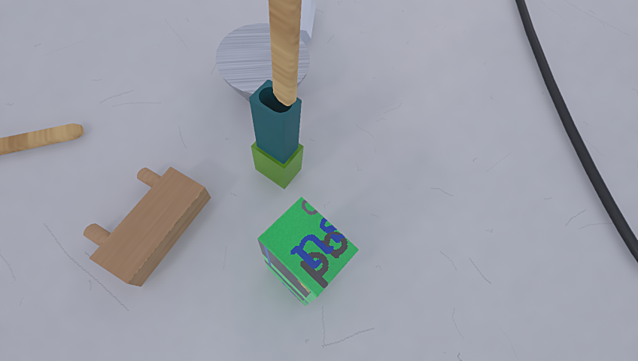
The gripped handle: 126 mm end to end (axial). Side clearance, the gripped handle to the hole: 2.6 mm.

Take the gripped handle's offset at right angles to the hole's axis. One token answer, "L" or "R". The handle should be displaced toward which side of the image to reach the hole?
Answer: L
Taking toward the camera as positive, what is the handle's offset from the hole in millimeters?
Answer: 4.5 mm
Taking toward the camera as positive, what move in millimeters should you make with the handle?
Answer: -4.5 mm
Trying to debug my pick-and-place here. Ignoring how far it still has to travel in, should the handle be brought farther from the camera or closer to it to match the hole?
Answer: Farther
